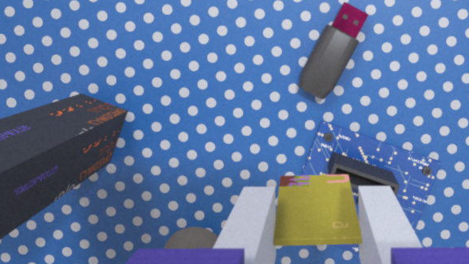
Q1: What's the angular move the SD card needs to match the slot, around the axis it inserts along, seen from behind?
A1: 20 degrees clockwise
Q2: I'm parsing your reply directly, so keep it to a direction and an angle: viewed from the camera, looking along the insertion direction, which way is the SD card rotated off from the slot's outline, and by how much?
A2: counterclockwise 20°
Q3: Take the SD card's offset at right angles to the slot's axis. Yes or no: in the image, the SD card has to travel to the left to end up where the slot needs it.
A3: No
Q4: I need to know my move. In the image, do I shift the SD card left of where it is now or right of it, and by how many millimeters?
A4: Right of it, 18.6 mm
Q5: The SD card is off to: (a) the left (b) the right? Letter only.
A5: a
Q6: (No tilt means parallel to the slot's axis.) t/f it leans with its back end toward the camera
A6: false
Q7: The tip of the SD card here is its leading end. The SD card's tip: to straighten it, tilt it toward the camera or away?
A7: Away, by 7°.
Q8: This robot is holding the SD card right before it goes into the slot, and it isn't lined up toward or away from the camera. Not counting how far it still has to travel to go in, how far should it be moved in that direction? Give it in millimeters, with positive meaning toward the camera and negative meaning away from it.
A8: -16.4 mm
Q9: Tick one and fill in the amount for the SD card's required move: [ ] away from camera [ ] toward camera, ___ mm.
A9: Away from camera, 16.4 mm
